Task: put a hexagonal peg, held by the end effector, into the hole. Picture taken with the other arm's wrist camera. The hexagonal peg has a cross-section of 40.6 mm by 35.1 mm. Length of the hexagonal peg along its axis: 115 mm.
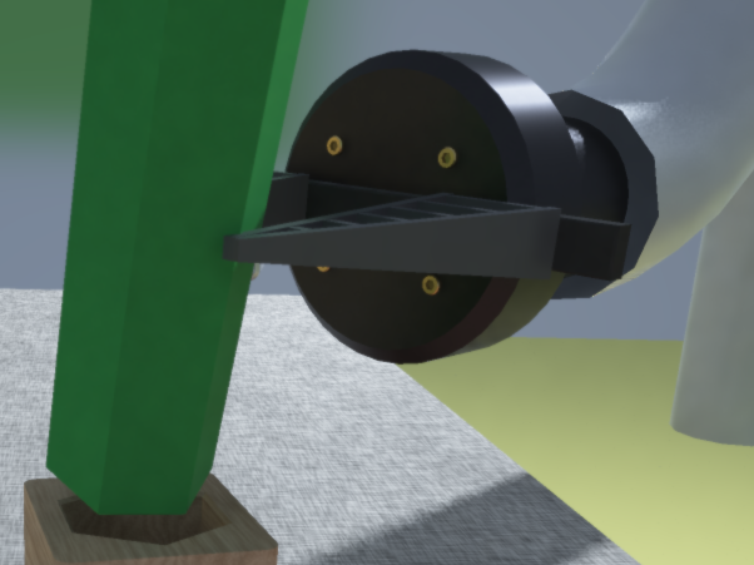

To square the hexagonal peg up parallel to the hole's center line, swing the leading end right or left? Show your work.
Leading end at x=129, y=471
50 mm back along its center line: x=158, y=284
If it were straight, that would be at x=134, y=261
The difference has a component of 23.8 px right
At about 4.54 px/mm, that's 23.8 / 4.54 = 5.2 mm
Its tail end leans asin(5.2 / 50) = 6° that way, so its leading end points left
=> right

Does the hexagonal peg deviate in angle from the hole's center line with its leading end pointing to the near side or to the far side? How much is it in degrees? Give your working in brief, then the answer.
If it were straight, the hexagonal peg would be seen about 72° from end-on
It's seen about 54° from end-on
Its tail end leans 72 - 54 = 18° to the near side, so its leading end points to the far side
=> far side, 18°

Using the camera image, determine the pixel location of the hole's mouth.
x=142, y=511

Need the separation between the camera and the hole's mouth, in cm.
26.5 cm

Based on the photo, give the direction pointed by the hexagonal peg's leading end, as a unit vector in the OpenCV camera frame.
[-0.14, 0.81, 0.56]

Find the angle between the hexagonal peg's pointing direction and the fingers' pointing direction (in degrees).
96°

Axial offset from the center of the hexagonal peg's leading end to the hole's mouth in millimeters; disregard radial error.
10.3 mm

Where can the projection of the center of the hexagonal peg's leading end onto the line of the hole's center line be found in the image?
x=143, y=471

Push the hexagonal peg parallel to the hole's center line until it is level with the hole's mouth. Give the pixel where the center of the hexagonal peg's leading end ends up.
x=128, y=512
